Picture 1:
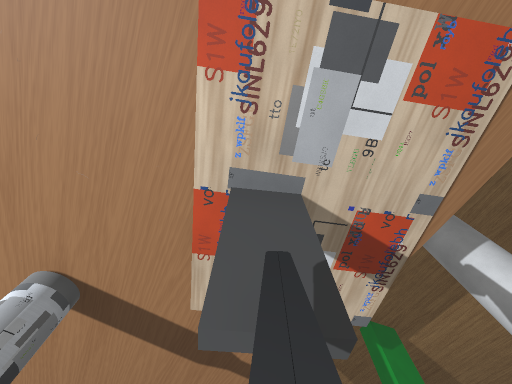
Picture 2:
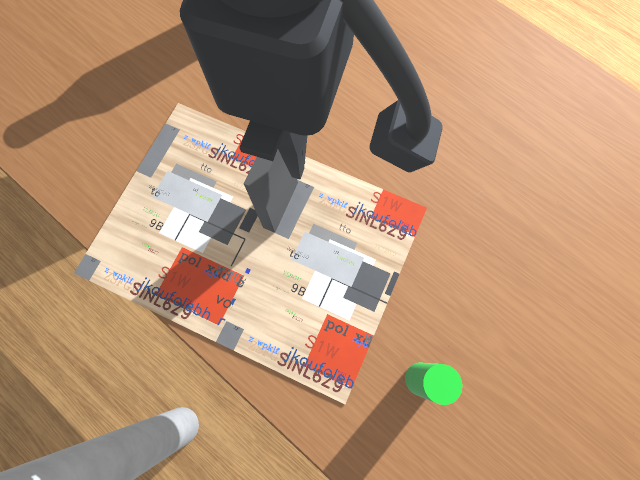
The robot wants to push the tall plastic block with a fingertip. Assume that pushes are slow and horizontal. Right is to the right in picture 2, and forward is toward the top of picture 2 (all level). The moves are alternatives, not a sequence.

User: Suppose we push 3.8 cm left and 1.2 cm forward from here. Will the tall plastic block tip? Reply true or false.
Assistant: true

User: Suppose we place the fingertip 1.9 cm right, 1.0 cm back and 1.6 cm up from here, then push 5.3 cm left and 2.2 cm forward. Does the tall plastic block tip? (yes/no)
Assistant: yes
